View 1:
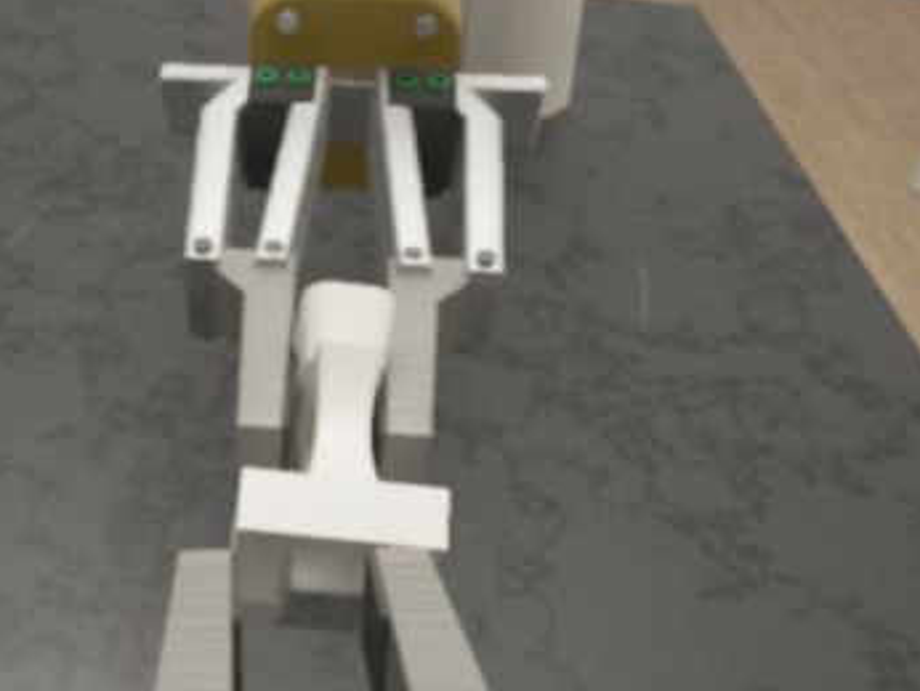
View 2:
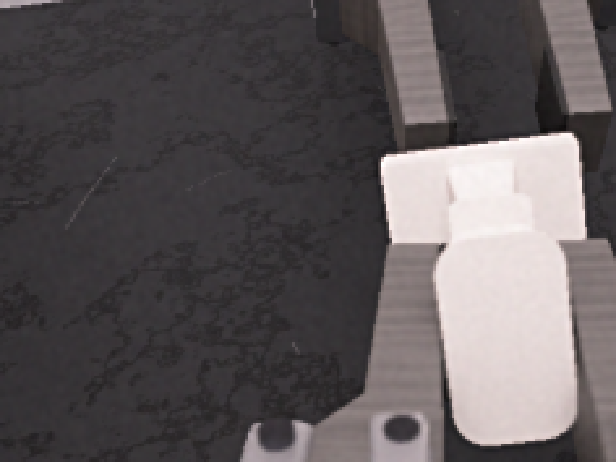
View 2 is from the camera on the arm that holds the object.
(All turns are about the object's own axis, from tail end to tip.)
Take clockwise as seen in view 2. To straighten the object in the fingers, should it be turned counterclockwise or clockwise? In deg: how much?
6° clockwise
